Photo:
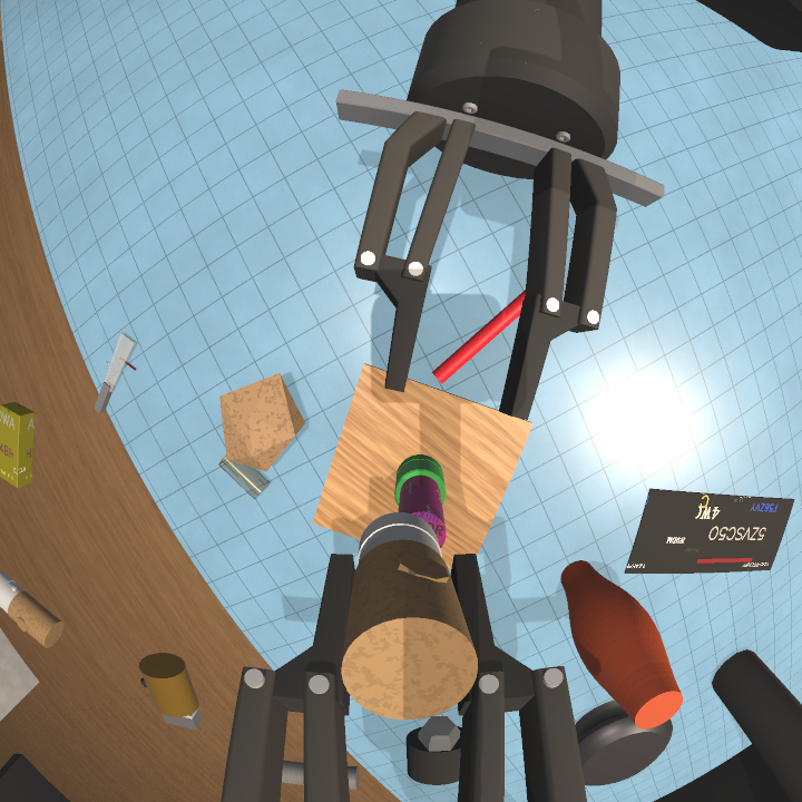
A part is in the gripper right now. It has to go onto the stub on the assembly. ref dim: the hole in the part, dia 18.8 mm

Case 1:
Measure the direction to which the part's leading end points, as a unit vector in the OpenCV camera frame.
[-0.04, -0.06, 1.00]
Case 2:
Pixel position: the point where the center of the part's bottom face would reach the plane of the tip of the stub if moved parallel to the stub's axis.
(400, 534)
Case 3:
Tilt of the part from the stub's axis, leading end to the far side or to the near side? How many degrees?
far side, 5°
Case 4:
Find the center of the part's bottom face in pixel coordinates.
(398, 549)
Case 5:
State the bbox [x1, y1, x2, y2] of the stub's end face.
[395, 511, 446, 556]
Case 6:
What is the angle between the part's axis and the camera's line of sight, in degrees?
23°
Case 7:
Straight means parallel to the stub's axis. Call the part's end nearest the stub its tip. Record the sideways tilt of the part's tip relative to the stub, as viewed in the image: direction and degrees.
Left, 4°
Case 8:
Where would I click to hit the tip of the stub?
(421, 534)
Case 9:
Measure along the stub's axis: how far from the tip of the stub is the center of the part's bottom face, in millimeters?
11.8 mm
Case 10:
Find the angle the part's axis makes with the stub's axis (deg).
6°
